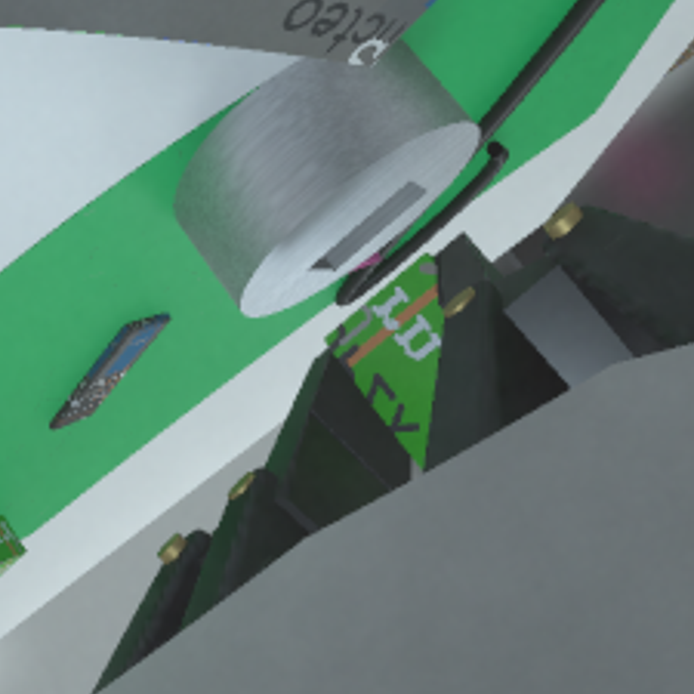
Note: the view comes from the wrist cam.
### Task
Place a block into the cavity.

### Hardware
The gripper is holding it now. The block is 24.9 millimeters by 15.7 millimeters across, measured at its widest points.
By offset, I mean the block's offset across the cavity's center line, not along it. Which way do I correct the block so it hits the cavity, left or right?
right
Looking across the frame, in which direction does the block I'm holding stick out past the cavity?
To the left.
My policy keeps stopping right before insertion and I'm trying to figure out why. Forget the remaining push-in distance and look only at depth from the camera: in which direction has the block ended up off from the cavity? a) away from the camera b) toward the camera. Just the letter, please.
b
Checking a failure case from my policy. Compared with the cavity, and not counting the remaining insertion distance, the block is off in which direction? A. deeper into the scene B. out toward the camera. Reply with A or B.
B
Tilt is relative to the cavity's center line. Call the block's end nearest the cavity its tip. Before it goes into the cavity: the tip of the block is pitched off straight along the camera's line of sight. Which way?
Away from the lens
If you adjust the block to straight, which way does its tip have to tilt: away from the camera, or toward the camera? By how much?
Toward the camera, 3 degrees
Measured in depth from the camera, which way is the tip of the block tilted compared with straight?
Away from the camera
